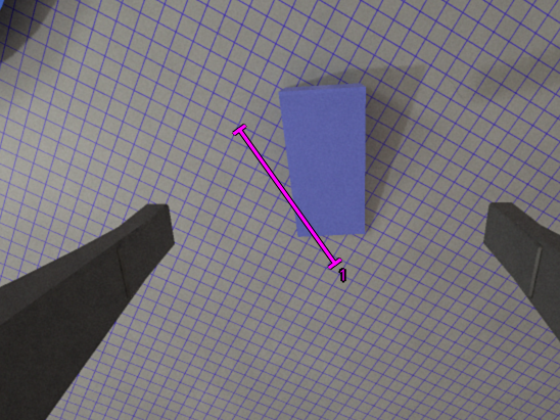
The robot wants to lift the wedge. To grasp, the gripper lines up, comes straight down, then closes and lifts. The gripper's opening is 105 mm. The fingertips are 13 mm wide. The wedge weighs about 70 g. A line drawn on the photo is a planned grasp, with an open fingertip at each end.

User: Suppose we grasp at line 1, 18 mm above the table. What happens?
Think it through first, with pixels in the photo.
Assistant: Open fingertips: (239, 129) and (334, 263)
Way in: clear.
Between the pads: nothing. They close 3 mm short of it.
Answer: The fingers miss it, and close on air.
